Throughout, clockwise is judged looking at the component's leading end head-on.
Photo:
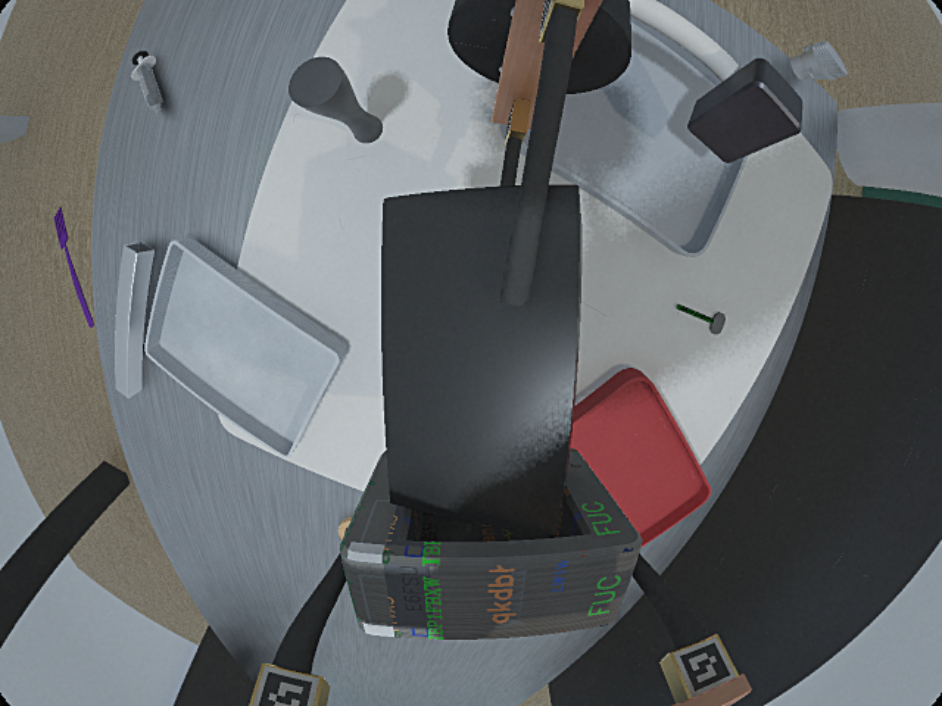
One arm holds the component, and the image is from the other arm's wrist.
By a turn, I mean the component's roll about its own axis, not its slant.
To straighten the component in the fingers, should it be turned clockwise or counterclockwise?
clockwise
